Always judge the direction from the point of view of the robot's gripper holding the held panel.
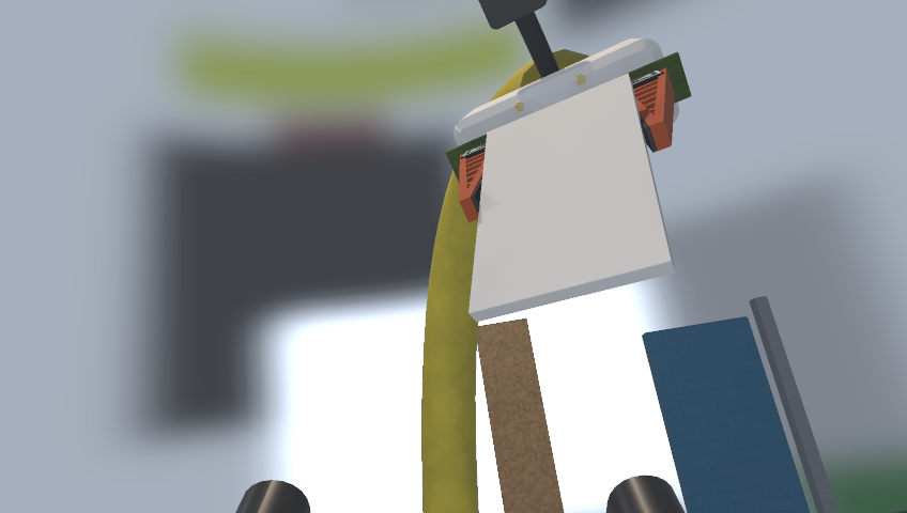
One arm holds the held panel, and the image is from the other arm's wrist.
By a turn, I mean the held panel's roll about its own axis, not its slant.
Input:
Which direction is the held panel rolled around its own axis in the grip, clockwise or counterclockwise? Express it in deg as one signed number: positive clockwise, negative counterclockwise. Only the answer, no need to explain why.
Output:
3
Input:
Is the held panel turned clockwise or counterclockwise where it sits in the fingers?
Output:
clockwise
